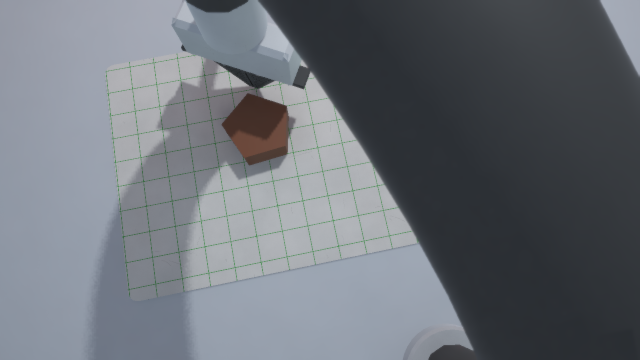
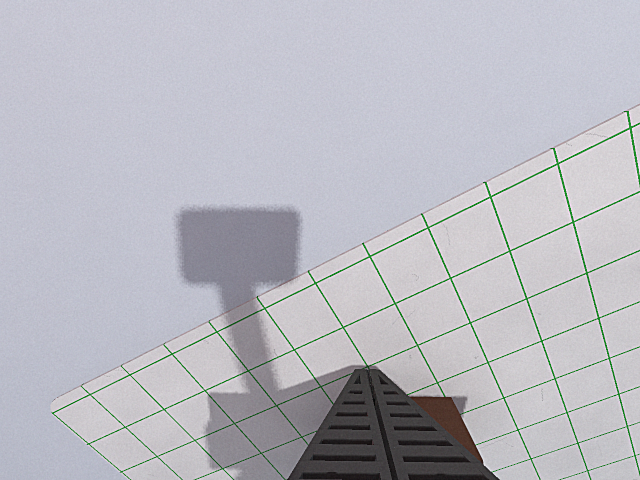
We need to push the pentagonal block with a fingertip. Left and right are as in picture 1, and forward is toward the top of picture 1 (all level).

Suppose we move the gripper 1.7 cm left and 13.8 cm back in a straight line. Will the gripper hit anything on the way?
Yes.
